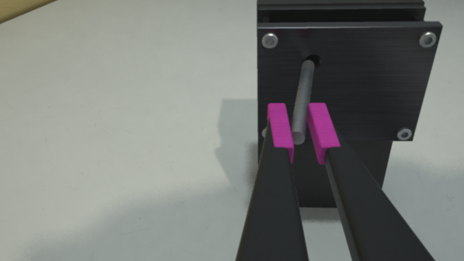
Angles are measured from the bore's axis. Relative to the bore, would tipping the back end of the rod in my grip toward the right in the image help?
Yes
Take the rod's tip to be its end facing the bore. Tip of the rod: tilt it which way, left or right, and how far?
8° to the left
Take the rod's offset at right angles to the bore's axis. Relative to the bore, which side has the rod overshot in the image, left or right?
Left
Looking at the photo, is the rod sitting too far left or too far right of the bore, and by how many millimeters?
Too far left, 2.3 mm
